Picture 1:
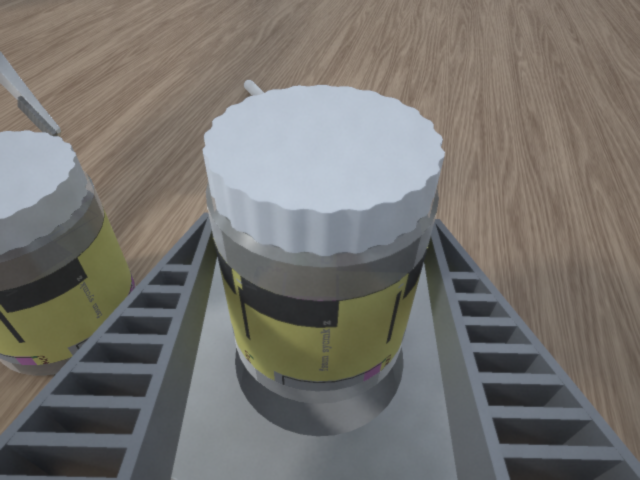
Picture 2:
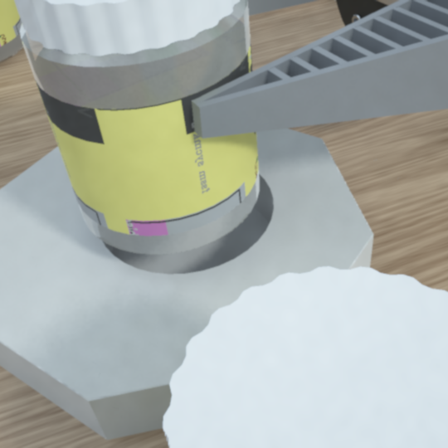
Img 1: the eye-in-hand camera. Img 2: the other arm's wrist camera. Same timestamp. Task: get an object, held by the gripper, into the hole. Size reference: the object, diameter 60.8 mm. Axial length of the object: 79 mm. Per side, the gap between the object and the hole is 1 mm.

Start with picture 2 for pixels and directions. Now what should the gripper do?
Shift the object 4.0 mm right and 2.3 mm to the far side. Then slide it straight in.
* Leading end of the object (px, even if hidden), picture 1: [318, 326]
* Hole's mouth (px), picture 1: [319, 351]
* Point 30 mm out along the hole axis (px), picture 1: [321, 301]
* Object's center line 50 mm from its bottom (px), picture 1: [321, 225]
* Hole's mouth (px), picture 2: [185, 207]
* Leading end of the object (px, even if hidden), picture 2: [170, 193]
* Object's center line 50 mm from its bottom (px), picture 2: [144, 60]
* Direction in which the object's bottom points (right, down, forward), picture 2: [0.10, 0.72, 0.69]
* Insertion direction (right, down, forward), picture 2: [0.10, 0.72, 0.69]
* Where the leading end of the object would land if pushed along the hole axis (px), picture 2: [174, 213]
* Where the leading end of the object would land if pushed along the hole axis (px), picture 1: [318, 341]
